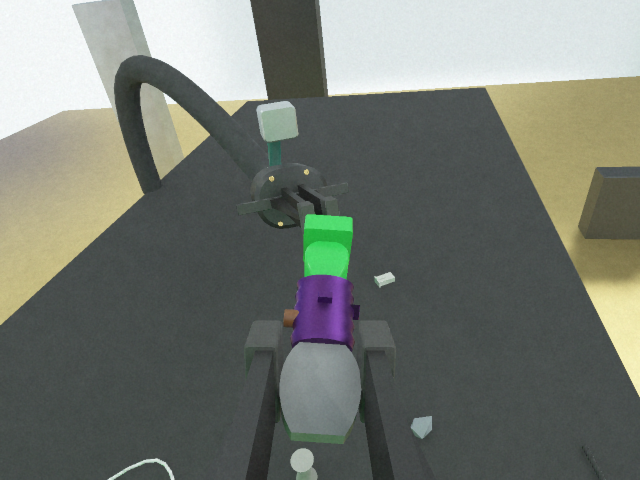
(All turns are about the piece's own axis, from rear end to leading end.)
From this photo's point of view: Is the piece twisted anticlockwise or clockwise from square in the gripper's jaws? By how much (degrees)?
3° clockwise

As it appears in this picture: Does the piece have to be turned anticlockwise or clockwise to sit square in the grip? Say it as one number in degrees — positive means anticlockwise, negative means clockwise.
3
